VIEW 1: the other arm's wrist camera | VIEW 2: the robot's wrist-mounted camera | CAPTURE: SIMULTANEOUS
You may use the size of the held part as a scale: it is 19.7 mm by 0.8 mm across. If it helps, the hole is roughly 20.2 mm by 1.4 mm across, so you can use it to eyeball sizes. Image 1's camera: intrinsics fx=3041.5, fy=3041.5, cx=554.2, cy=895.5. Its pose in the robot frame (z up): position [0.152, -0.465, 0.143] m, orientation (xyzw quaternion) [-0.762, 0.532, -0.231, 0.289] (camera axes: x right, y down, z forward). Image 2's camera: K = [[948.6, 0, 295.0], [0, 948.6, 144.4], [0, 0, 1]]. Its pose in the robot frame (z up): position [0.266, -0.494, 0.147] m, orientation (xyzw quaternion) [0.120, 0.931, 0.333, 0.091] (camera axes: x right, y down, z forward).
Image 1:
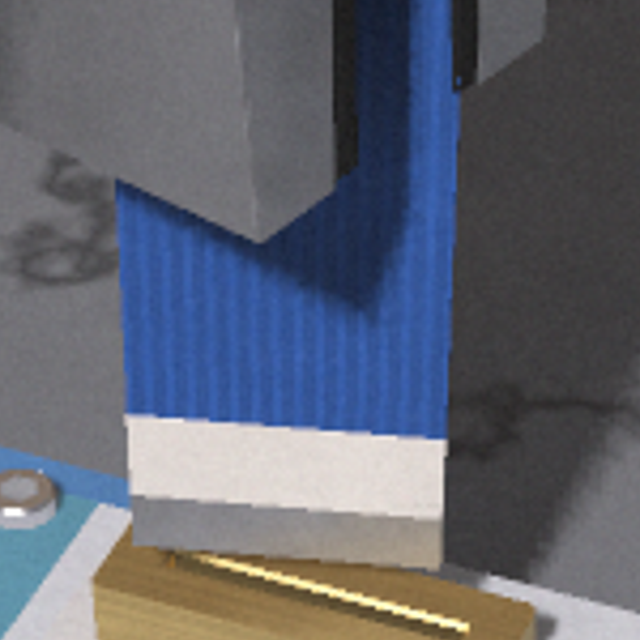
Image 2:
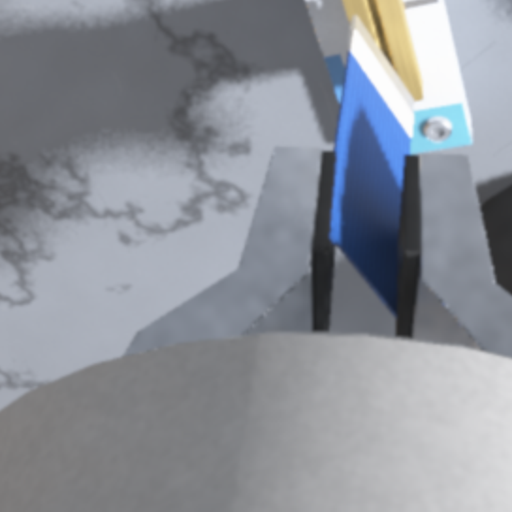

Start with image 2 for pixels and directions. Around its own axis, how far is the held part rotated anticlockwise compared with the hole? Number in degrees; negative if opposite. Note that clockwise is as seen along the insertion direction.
16
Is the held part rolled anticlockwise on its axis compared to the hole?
Yes
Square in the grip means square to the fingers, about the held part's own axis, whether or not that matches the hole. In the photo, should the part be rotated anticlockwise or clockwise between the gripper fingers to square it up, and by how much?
It should be rotated 32° clockwise between the fingers.
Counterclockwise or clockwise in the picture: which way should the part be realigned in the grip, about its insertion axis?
clockwise
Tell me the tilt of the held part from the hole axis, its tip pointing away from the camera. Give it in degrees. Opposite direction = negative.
-1
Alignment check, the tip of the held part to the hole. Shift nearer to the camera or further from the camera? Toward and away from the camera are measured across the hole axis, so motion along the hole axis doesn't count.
Nearer
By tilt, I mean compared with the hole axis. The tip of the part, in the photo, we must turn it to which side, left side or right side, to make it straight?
left
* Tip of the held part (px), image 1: [287, 553]
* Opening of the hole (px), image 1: [313, 594]
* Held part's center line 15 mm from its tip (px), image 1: [286, 357]
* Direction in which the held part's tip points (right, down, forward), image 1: [-0.06, 0.71, 0.70]
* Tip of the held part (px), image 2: [383, 59]
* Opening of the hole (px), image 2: [381, 41]
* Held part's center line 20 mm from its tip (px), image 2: [376, 136]
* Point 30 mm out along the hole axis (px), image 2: [377, 157]
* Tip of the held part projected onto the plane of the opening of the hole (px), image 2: [384, 49]
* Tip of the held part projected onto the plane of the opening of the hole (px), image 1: [288, 587]
